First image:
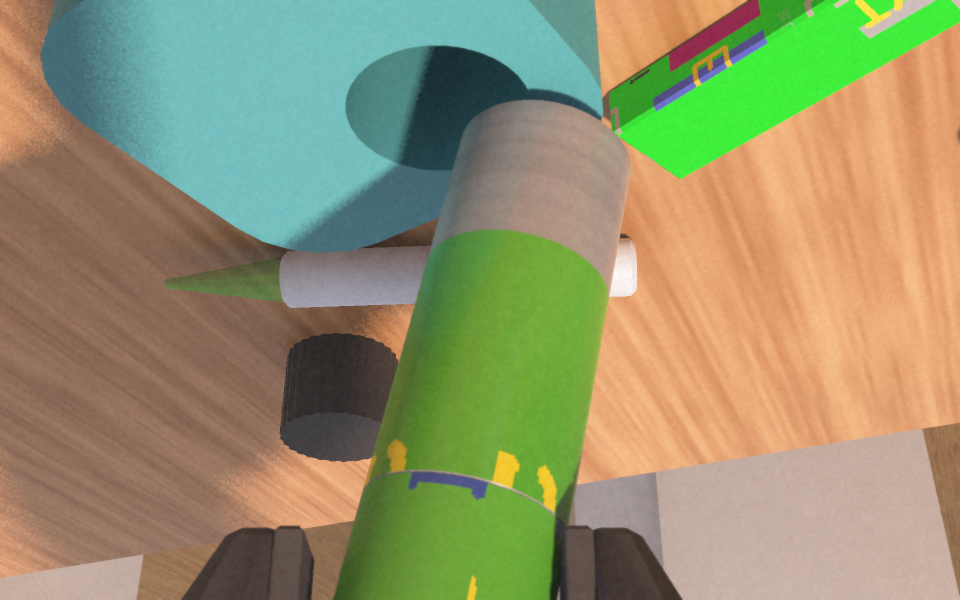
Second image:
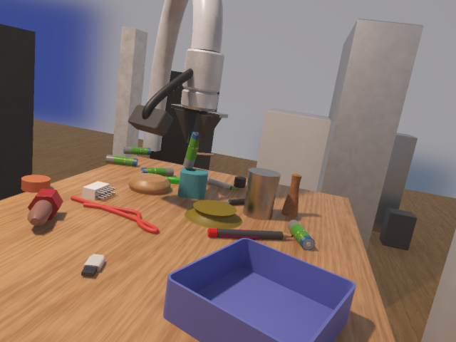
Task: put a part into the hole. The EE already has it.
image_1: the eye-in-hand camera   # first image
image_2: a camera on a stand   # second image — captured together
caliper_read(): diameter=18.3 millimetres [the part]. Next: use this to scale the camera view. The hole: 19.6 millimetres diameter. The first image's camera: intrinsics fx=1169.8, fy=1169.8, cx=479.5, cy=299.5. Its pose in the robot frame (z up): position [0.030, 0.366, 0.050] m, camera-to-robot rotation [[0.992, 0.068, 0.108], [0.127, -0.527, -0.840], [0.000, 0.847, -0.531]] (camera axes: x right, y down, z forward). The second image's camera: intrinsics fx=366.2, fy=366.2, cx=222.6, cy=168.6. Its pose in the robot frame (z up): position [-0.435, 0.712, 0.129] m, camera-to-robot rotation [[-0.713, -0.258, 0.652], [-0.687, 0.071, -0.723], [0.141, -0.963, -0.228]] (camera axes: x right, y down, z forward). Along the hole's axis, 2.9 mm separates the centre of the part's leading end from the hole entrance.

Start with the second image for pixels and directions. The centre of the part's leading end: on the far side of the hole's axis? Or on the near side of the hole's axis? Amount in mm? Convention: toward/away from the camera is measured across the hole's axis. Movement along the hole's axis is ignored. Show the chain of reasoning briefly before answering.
The second image: leading end at (187,166), hole at (190,169)
The first image: leading end at (545,158), hole at (439,112)
Let g be the gap along the axis, d the offset away from the second image's camera, and s the offset to the right in the second image
s ≈ -6.0 mm
In the second image it looks 5.3 mm out along the axis: 0.97 g + 0.24 d = 5.3
In the first image it looks 11.3 mm across the axis (right is positive): 0.68 d - 0.73 s = 11.3
Solving: g = 2.9 mm, d = 10.2 mm
=> 10.2 mm to the far side
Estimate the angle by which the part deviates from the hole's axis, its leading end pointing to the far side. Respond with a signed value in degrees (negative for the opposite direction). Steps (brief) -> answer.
If it were straight, the part would be seen about 76° from end-on
It's seen about 68° from end-on
Its back end leans 76 - 68 = 8° to the near side, so its leading end points to the far side
=> 8
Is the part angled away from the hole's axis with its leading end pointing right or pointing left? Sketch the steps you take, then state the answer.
Leading end at (187,166)
50 mm back along its center line: (195,141)
If it were straight, that would be at (191,139)
The difference has a component of 4.0 px right
At about 0.56 px/mm, that's 4.0 / 0.56 = 7.1 mm
Its back end leans asin(7.1 / 50) = 8° that way, so its leading end points left
=> Left
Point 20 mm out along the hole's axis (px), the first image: (435,272)
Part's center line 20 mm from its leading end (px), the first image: (510,314)
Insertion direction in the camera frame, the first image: [0.00, -0.85, 0.53]
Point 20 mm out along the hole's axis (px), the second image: (192,159)
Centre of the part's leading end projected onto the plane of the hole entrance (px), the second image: (187,168)
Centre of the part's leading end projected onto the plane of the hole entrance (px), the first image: (544,137)
